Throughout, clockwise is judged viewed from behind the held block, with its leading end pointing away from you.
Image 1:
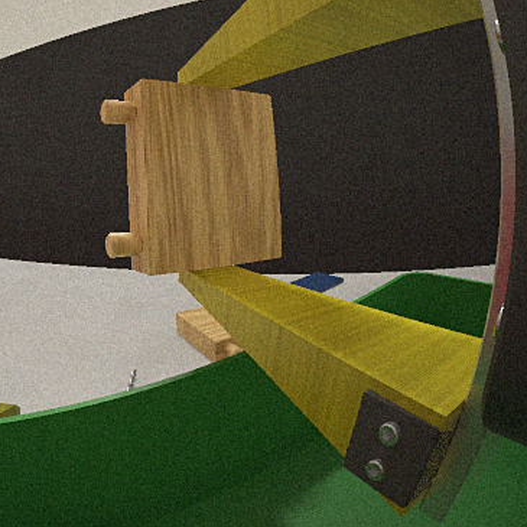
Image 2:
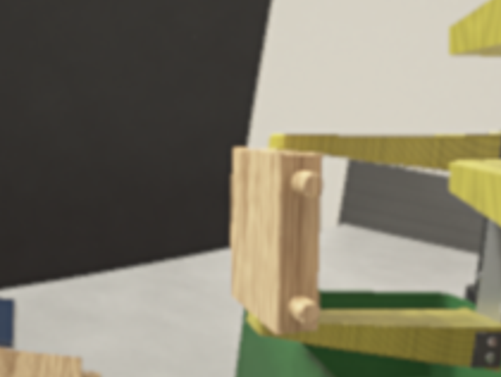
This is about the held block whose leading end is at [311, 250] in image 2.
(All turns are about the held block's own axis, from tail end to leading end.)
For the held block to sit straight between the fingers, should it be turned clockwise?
No
